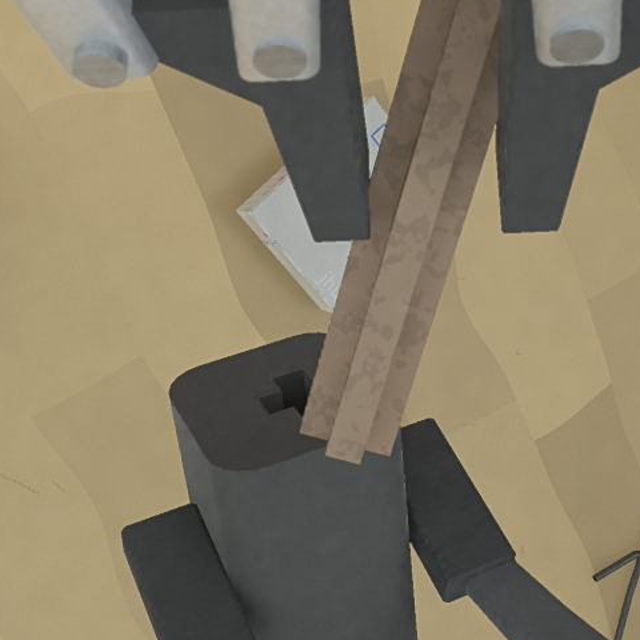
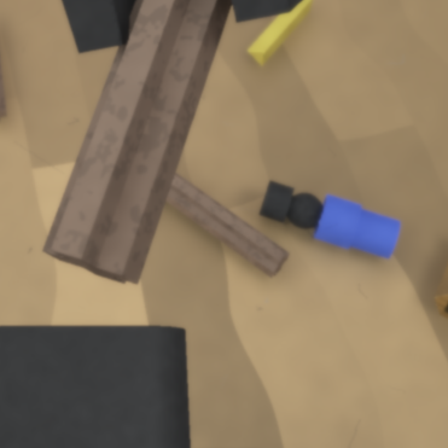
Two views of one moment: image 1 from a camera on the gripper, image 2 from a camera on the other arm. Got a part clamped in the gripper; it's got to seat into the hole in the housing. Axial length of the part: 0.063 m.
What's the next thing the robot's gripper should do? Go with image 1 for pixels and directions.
Swing the part's back end 20 degrees left and 4 degrees towards the camera, pivoting on its tip. Turn it 30 degrees counterclockwise, as seen from its back end. Shift the part 4.8 mm left and 19.7 mm away from the camera. Then push it straight in.

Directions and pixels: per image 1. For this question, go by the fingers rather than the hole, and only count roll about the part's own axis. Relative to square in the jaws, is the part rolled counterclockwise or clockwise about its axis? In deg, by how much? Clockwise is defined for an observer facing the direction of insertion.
Clockwise, 1 degree
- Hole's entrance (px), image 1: [303, 390]
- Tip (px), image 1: [346, 435]
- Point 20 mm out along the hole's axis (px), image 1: [286, 263]
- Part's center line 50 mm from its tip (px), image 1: [464, 42]
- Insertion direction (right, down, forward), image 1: [0.07, 0.87, 0.49]
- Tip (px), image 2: [89, 267]
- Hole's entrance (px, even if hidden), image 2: [102, 334]
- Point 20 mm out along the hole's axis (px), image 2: [101, 191]
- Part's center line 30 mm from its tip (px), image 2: [169, 41]
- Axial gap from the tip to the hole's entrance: 5.9 mm
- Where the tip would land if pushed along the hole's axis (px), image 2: [89, 319]
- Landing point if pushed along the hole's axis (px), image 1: [350, 473]

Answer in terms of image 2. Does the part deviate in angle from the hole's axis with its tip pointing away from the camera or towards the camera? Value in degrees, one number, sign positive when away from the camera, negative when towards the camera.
3

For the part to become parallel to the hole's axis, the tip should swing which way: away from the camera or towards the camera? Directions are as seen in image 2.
Towards

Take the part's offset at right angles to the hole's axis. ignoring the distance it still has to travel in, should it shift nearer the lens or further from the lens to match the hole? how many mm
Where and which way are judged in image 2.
further from the lens, 20.2 mm

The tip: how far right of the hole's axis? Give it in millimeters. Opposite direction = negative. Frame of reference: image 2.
-1.7

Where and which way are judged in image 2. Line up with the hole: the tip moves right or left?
Right
